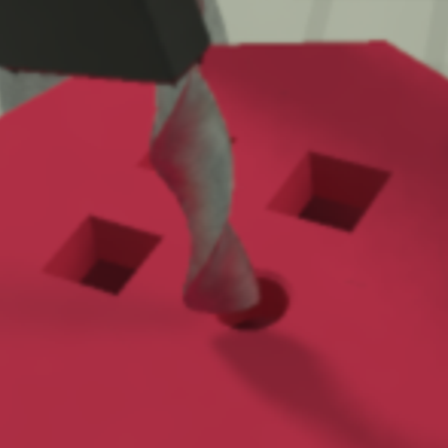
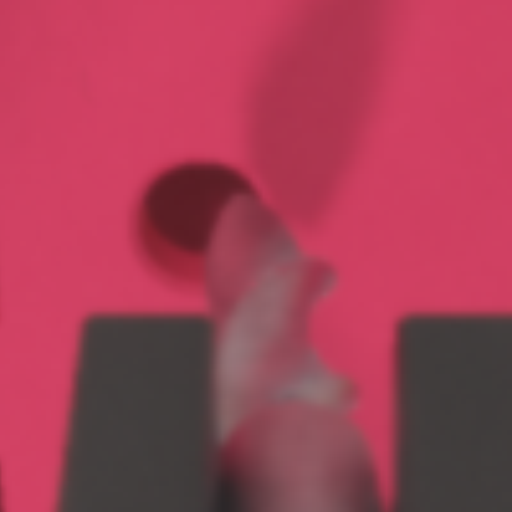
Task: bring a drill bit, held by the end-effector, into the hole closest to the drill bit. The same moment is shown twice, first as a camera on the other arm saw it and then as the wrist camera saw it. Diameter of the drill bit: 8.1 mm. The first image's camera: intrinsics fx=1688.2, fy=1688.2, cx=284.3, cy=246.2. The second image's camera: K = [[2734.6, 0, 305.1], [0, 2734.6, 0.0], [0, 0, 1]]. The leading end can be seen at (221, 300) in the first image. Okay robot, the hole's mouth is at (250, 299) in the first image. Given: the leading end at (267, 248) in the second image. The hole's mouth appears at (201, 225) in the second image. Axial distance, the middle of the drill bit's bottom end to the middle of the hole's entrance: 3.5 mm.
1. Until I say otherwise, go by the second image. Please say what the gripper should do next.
Tilt the drill bit's tail end 3° left, pivoting on its leading end. Move the drill bit 4.3 mm left. Then slide it straight in.
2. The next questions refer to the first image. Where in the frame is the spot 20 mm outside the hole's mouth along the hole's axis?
(229, 159)
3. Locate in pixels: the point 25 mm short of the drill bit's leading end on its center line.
(184, 125)
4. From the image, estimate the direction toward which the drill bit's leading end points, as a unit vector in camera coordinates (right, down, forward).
[0.12, 0.69, 0.71]
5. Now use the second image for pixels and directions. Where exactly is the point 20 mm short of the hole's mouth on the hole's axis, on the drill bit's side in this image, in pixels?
(188, 326)
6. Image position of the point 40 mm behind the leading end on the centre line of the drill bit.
(296, 489)
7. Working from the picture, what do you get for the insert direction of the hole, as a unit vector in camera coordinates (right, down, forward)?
[0.00, -0.21, 0.98]
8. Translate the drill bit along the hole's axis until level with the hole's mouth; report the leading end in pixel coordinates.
(268, 232)
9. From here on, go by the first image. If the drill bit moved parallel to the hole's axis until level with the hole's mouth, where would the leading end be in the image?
(225, 323)
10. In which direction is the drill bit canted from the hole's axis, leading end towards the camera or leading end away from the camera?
away
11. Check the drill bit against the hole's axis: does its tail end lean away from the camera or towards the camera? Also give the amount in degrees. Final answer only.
towards, 2°
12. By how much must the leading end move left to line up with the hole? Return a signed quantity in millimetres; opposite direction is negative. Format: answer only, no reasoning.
-3.1
